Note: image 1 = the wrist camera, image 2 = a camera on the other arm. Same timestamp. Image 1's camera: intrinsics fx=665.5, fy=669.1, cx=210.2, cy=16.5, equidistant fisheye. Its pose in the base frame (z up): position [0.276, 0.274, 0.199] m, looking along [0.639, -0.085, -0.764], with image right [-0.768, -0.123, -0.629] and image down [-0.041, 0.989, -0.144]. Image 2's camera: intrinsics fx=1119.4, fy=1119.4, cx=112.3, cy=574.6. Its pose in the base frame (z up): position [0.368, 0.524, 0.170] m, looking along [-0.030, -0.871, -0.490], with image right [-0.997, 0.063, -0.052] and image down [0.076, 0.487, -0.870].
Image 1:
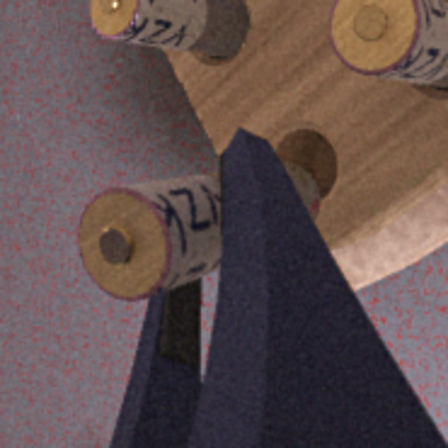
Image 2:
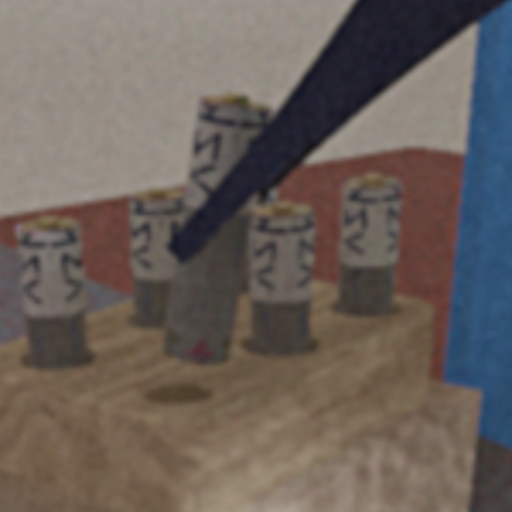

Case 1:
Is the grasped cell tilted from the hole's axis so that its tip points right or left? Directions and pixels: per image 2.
Left
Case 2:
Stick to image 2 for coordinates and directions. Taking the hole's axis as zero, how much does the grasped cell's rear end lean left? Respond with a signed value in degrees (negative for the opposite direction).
-10
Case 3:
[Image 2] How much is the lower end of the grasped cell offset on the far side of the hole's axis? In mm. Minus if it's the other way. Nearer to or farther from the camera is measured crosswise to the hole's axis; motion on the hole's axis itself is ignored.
-5
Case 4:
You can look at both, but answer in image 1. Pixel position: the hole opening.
(299, 167)
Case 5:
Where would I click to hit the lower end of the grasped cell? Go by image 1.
(285, 199)
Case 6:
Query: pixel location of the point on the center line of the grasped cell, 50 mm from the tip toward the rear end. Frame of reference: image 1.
(120, 245)
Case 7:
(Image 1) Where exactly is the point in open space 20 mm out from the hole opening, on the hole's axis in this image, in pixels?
(240, 171)
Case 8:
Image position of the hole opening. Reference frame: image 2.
(178, 389)
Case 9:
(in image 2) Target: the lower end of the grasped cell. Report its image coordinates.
(195, 354)
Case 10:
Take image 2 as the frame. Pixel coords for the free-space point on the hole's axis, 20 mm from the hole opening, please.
(176, 298)
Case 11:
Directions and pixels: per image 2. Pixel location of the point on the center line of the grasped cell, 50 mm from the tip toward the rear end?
(235, 101)
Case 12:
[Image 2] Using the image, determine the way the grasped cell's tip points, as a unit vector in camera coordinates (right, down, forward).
[-0.12, 0.87, 0.49]
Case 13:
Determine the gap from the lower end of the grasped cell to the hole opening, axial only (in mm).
9 mm
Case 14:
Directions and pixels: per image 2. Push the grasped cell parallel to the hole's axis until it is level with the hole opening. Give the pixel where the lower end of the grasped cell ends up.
(196, 396)
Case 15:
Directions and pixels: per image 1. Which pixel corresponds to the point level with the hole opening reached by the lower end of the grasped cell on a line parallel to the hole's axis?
(310, 196)
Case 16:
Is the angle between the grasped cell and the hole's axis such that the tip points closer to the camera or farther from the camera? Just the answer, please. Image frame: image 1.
Farther
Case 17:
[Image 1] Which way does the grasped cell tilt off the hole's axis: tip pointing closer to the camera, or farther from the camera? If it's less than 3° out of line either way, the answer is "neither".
Farther
